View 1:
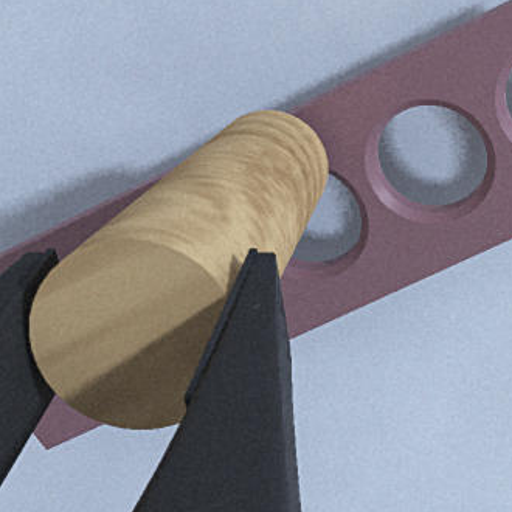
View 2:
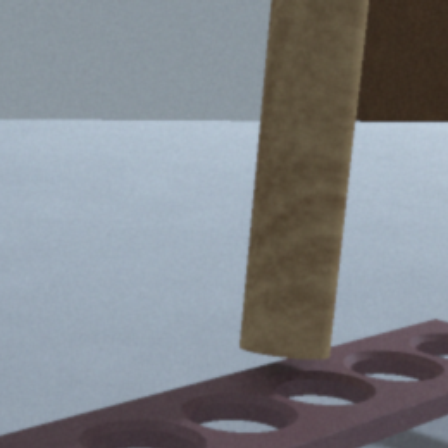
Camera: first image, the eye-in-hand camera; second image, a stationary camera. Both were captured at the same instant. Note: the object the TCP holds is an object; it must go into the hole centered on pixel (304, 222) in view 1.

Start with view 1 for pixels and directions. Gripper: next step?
Swing the object's back end 5.5 degrees left and 7.5 degrees toward the bottom of the picture, pivoting on its tip. Move the object 5.1 mm right and 15.4 mm toward the bottom of the picture. Then push it straight in.
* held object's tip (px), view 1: x=270, y=167
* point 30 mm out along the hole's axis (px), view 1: x=275, y=274
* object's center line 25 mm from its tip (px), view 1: x=252, y=190
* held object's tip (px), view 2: x=284, y=351
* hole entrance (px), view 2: x=322, y=387
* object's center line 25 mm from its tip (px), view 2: x=293, y=261
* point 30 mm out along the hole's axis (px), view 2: x=331, y=279
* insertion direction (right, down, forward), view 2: [-0.08, 0.91, 0.40]
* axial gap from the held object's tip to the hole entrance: 5.7 mm
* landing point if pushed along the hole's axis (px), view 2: x=283, y=371
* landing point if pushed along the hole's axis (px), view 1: x=276, y=159
